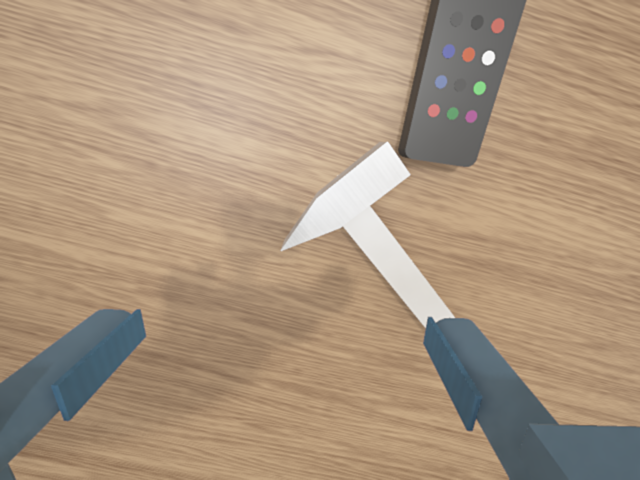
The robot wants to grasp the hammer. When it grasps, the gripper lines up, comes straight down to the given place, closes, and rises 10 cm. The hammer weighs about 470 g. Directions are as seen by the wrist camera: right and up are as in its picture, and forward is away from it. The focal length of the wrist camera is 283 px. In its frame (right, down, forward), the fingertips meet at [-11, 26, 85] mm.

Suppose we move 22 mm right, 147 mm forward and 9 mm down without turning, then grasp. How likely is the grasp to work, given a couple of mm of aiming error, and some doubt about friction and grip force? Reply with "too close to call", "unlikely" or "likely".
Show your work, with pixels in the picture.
Open fingertips: [282, 281] and [385, 284]
Their height above the table: 5 mm
Way in: a finger hits the hammer at [393, 288].
Answer: unlikely

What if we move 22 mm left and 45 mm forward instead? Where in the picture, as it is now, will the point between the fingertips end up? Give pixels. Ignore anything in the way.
[249, 296]

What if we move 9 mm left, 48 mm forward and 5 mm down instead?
[278, 304]

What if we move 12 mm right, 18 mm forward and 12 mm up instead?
[323, 278]
